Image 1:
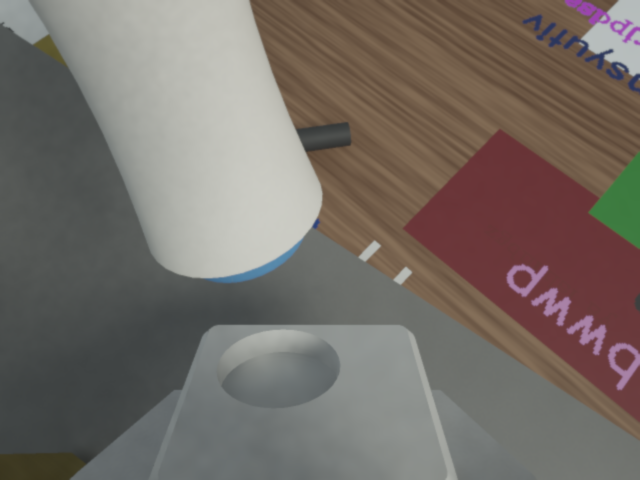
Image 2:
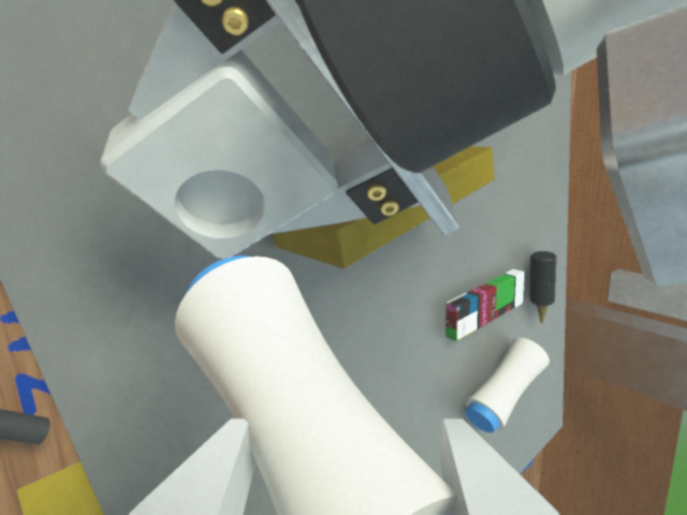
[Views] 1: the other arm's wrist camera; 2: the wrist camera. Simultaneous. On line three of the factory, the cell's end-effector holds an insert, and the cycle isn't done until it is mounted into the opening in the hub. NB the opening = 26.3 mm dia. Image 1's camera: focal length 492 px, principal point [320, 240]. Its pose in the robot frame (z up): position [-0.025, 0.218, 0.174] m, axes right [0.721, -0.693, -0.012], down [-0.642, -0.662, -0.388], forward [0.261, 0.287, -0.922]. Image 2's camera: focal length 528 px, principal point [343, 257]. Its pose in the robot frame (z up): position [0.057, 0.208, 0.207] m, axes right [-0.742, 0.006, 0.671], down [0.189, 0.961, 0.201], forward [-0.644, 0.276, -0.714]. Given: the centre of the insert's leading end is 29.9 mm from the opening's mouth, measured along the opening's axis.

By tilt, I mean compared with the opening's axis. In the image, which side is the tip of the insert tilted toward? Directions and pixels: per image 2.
Left
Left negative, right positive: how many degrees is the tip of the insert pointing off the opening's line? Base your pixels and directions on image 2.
-23°
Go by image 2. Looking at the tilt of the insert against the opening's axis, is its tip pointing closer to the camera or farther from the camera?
Farther
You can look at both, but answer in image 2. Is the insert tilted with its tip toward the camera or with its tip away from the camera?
It's tilted 7° with its tip away from the camera.
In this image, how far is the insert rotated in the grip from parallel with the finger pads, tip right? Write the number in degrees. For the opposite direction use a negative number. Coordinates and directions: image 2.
-32
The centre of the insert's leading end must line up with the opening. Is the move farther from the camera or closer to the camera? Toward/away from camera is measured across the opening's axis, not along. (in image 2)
Closer
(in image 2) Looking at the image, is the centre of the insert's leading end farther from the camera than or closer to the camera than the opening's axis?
Farther
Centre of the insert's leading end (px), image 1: [244, 233]
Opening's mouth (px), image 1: [279, 364]
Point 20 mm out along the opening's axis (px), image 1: [275, 282]
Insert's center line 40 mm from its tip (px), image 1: [157, 25]
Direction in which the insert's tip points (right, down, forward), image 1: [0.19, 0.70, 0.69]
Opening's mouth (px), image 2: [220, 206]
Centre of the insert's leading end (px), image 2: [228, 292]
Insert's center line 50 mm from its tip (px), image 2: [320, 443]
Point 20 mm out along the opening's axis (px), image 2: [218, 253]
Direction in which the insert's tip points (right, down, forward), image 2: [-0.52, -0.58, 0.63]
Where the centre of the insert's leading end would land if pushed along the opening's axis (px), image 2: [230, 219]
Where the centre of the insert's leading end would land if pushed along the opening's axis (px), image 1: [252, 360]
